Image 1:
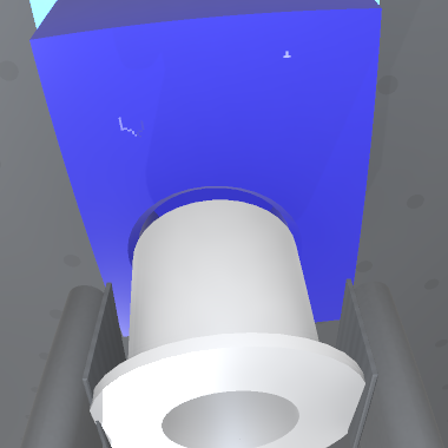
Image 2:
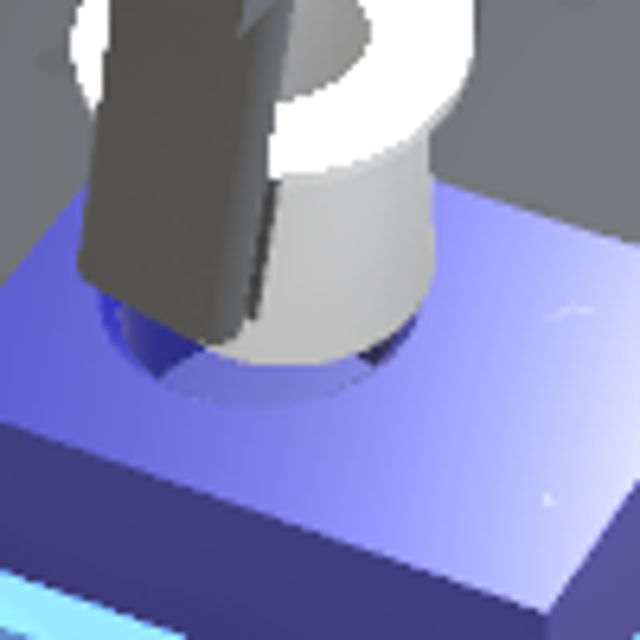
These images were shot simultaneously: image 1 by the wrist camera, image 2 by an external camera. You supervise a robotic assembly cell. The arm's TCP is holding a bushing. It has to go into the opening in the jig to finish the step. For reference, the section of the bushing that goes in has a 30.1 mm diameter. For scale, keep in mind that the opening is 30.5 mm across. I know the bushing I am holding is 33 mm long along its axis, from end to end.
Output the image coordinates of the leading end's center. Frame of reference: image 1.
(215, 262)
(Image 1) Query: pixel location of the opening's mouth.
(215, 254)
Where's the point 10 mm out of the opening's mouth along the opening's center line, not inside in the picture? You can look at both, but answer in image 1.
(216, 293)
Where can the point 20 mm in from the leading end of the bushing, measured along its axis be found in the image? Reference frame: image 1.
(223, 353)
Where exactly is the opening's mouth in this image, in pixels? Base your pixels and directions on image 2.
(261, 294)
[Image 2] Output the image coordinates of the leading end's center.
(293, 263)
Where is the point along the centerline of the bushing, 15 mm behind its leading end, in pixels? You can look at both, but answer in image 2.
(284, 160)
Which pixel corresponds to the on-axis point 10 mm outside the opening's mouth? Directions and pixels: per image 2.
(256, 224)
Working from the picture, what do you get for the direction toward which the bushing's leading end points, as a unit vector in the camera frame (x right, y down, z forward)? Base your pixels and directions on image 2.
[0.02, 0.63, 0.78]
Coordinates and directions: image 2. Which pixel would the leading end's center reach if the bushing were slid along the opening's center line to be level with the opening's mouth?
(295, 307)
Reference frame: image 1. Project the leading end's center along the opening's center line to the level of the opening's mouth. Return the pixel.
(214, 238)
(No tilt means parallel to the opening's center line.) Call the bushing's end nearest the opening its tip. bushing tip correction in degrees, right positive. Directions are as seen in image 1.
2
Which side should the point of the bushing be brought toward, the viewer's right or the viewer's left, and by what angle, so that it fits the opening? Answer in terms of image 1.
The viewer's right, 2°
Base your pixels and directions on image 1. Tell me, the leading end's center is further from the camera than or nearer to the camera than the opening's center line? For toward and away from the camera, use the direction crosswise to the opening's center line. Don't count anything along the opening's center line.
Nearer
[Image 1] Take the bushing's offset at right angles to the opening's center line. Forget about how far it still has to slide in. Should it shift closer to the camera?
No
